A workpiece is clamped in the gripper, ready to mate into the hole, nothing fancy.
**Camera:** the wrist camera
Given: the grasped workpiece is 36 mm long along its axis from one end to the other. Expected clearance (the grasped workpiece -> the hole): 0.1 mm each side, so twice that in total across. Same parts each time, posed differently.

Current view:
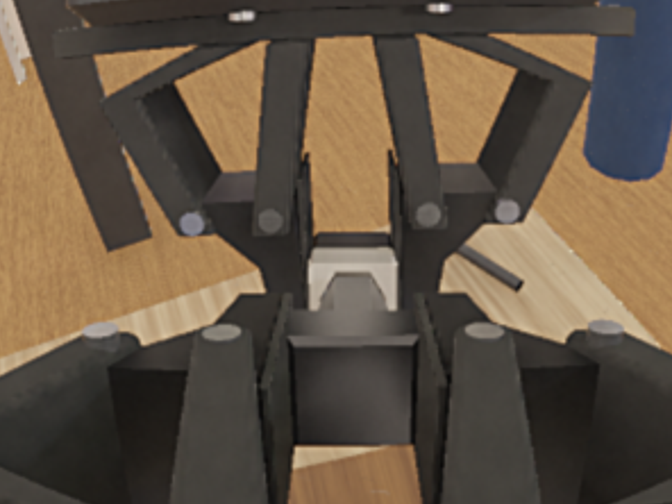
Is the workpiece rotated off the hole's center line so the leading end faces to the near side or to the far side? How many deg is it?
0.0°
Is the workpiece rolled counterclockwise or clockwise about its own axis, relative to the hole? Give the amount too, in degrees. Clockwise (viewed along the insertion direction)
0.0°
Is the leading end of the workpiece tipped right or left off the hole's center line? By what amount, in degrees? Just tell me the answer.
0.0°
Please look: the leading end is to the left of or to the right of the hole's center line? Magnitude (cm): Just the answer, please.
0.00 cm
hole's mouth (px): (353, 299)

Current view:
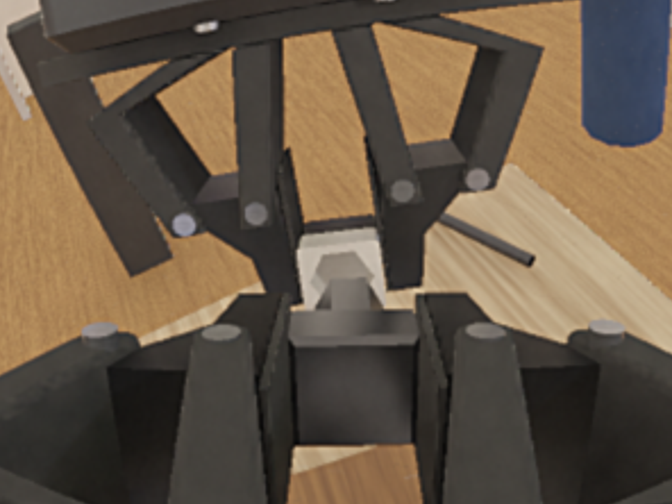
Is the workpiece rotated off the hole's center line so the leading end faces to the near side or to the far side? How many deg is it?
far side, 0.2°
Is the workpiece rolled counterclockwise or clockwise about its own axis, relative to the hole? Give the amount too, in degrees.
clockwise, 6.7°
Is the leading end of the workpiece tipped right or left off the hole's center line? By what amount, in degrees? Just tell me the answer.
left, 1.4°
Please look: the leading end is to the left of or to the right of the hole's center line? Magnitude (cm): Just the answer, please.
right, 0.15 cm
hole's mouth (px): (342, 279)

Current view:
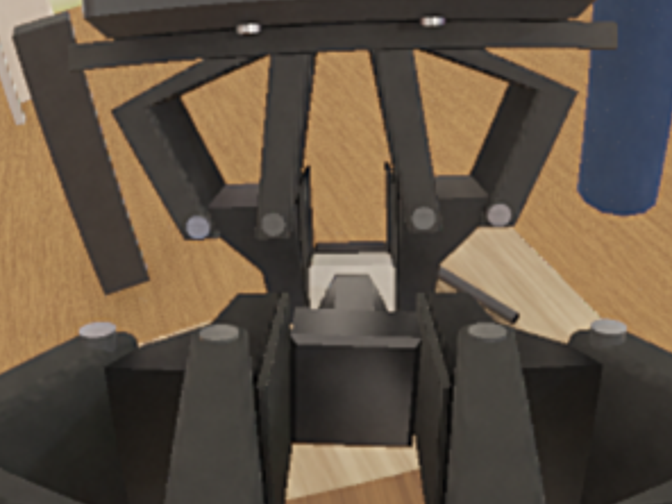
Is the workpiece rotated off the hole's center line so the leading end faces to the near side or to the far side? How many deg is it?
near side, 4.0°
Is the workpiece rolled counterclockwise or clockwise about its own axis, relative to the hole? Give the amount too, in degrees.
clockwise, 2.6°
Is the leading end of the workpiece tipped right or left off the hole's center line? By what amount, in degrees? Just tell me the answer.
right, 0.4°
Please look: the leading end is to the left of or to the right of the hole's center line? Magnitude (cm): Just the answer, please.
right, 0.02 cm
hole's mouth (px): (352, 301)

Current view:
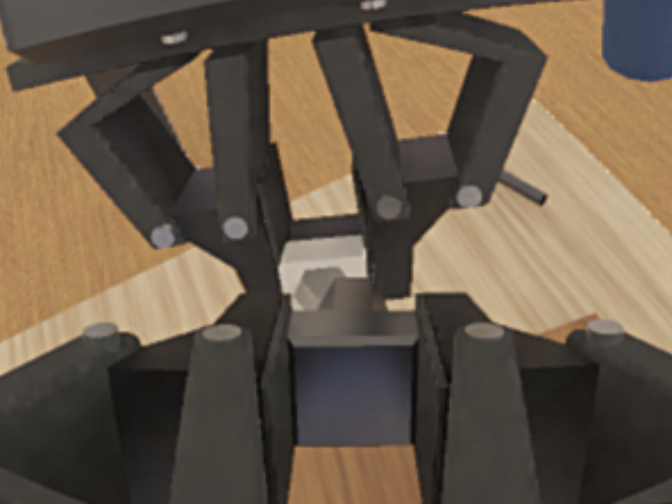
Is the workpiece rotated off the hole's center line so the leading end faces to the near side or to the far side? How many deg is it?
far side, 8.4°
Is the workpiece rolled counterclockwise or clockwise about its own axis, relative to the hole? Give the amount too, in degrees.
clockwise, 6.4°
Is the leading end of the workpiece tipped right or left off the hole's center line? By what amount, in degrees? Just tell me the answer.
left, 1.0°
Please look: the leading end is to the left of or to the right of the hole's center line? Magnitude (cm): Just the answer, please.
right, 0.54 cm
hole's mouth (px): (325, 293)
